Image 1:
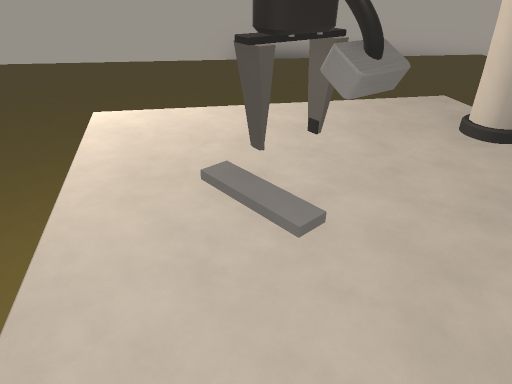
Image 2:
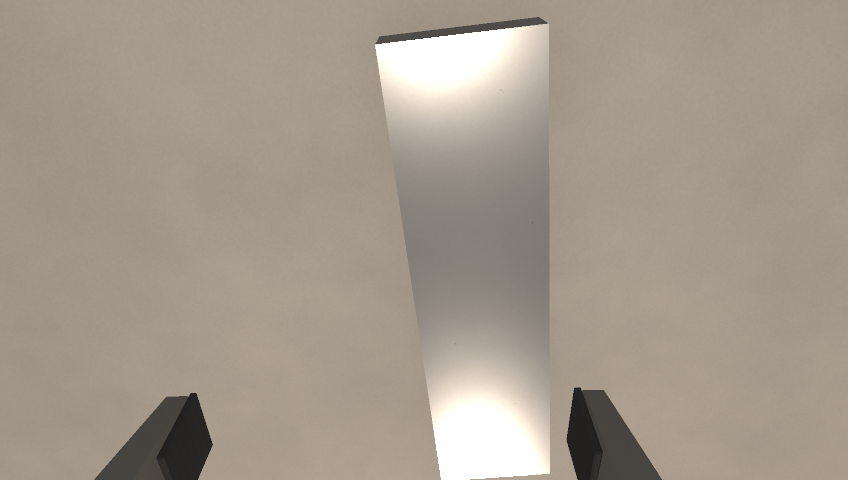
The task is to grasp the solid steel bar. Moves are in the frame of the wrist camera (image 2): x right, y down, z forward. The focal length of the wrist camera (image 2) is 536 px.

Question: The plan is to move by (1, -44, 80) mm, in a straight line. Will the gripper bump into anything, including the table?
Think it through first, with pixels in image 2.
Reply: Path of the gripper's tip: (386, 416) to (404, 210)
Height above the table: 68 mm to -23 mm
After 56 mm, a finger hits the solid steel bar at (526, 241).
Answer: Yes.
